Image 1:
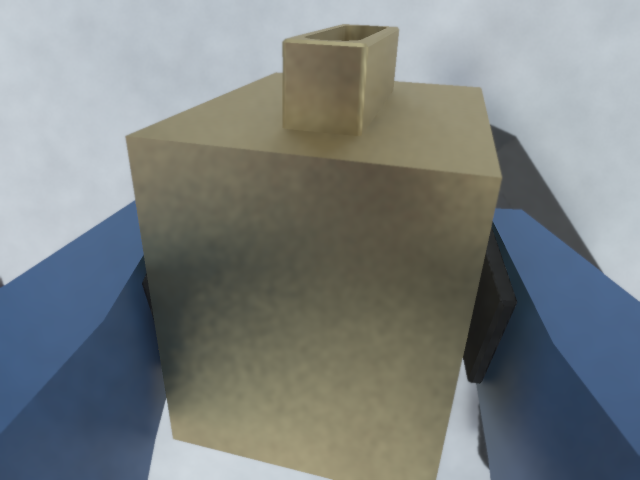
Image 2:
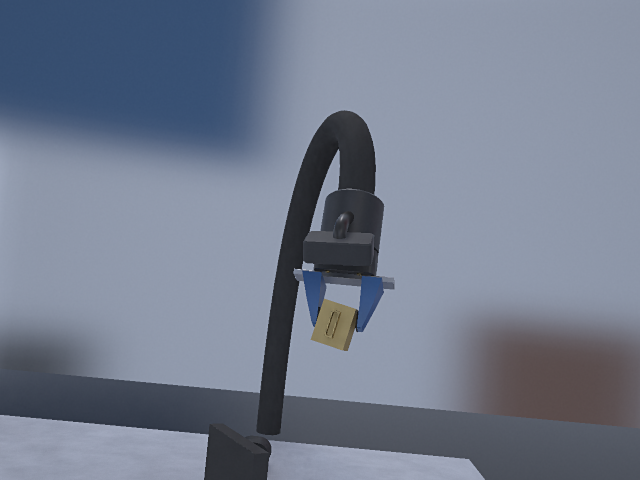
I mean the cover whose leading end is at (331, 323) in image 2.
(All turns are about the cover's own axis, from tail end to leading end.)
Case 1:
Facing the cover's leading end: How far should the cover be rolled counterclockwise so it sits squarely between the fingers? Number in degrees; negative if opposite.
12
